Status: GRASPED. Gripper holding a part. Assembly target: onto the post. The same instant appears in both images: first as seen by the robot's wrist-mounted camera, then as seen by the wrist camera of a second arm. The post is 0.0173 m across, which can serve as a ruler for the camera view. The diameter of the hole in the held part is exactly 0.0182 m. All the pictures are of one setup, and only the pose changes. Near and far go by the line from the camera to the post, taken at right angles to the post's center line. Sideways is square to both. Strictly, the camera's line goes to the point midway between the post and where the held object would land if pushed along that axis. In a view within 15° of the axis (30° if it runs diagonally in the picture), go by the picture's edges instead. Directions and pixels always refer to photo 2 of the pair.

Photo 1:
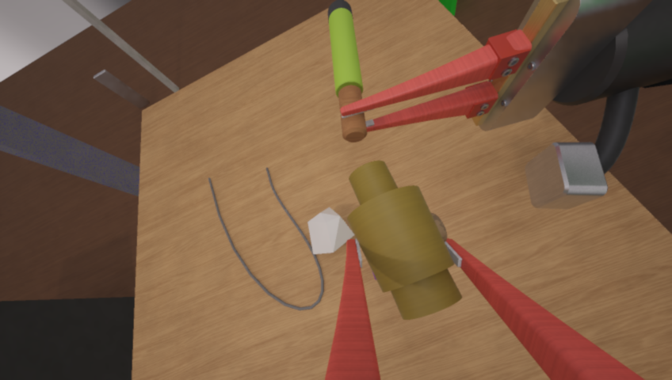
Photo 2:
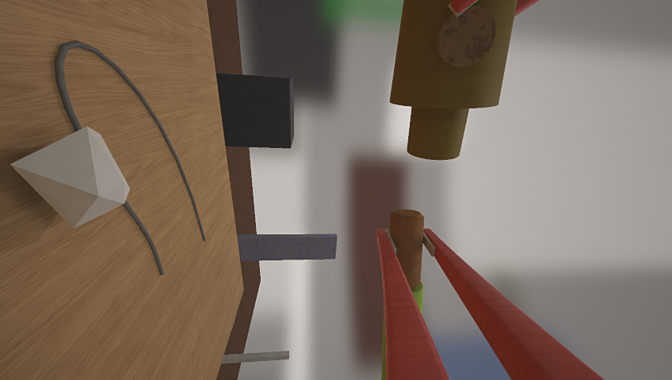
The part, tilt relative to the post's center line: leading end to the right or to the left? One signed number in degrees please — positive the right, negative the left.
-4.4
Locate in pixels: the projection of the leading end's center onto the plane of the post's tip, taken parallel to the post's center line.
(428, 214)
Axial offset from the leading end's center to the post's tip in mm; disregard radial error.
31.4 mm

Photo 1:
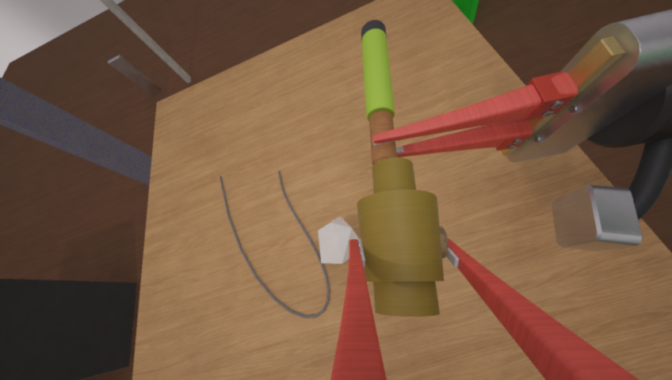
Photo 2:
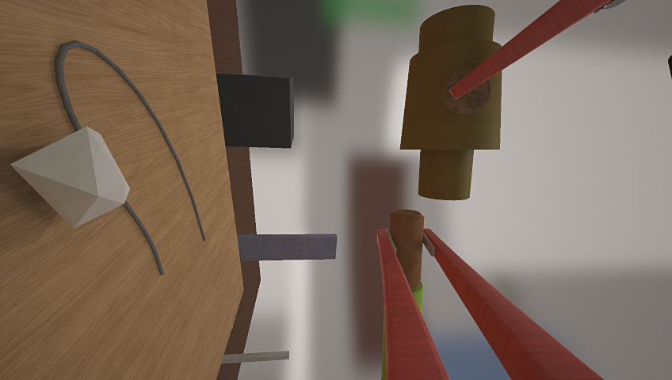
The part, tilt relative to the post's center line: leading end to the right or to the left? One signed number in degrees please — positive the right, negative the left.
0.0
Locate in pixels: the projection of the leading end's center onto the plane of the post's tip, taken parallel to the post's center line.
(441, 213)
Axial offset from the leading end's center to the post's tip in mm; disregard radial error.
9.5 mm

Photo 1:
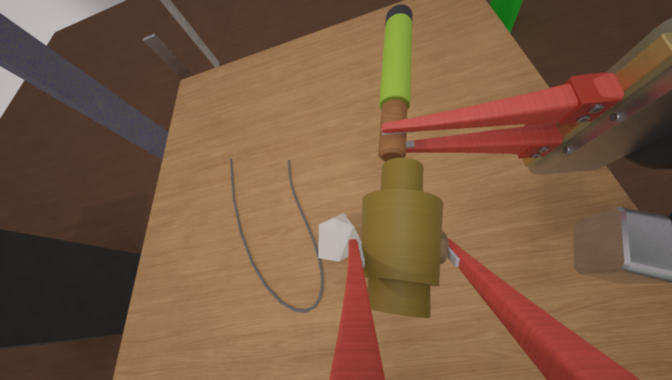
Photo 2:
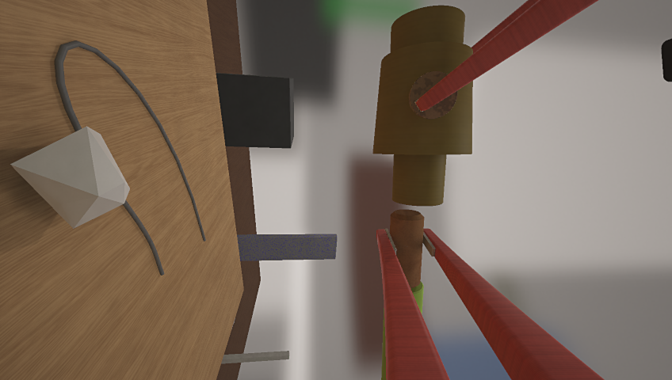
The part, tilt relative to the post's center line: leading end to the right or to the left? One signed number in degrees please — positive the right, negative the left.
0.0
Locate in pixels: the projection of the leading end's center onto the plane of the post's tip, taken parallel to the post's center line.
(415, 215)
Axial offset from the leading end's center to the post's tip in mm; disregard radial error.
7.6 mm

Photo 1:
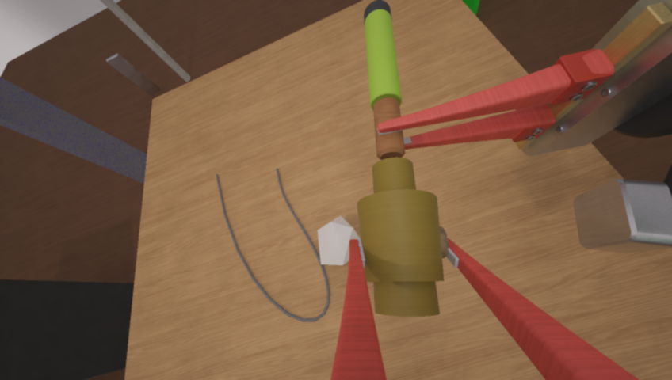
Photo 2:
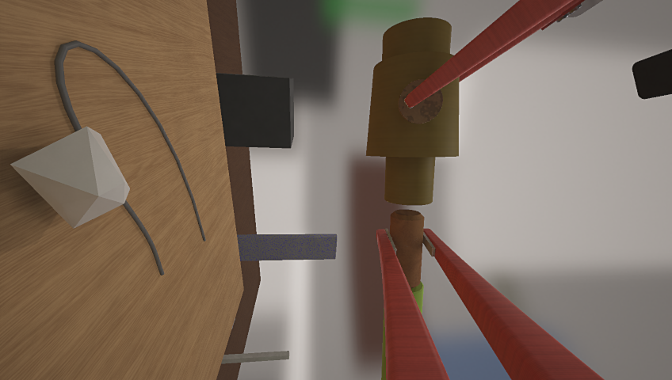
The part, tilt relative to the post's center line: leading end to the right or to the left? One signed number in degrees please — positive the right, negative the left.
0.0
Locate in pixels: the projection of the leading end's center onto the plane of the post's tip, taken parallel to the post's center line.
(407, 212)
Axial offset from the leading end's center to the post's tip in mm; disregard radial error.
6.4 mm

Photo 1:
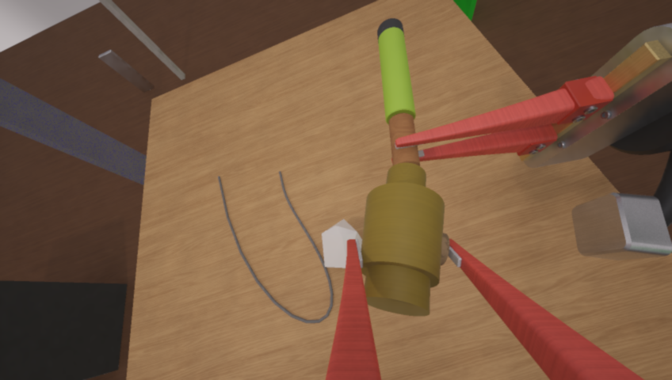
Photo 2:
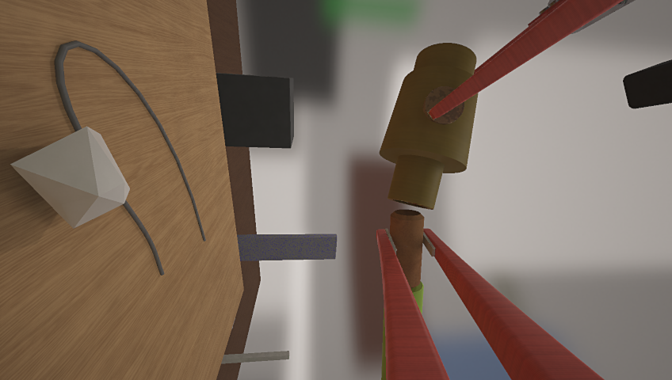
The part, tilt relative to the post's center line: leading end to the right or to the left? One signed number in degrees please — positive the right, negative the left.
-10.6
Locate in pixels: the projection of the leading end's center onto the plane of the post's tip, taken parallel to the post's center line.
(409, 211)
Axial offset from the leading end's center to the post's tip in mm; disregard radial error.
4.3 mm

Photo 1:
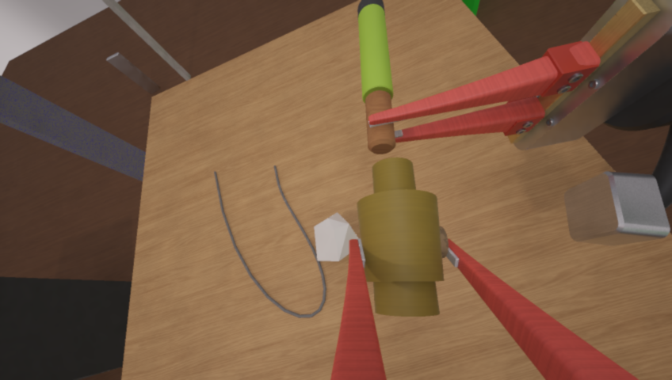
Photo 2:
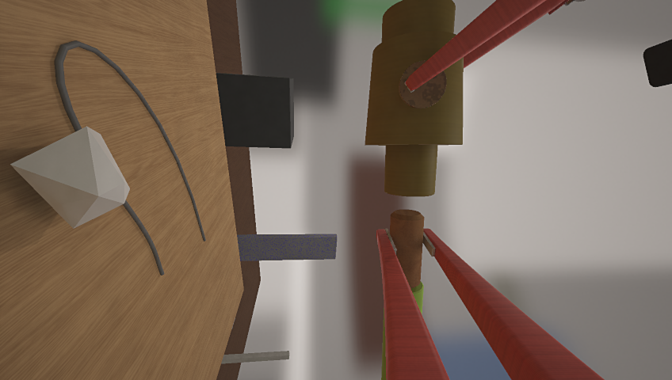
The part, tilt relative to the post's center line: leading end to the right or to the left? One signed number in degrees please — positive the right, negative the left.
0.0
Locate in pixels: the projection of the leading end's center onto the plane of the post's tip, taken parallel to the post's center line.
(407, 214)
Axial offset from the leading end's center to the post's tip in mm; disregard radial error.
11.7 mm
